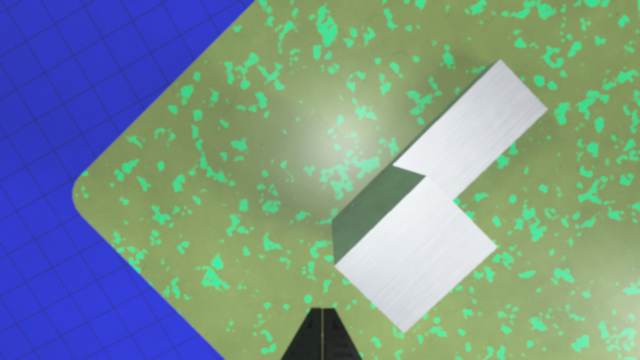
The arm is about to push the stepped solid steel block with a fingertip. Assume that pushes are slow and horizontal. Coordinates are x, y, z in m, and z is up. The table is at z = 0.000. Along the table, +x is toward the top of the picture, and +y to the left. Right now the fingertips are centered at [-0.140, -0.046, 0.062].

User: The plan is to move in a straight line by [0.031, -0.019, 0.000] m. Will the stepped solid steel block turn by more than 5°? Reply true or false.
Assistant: true
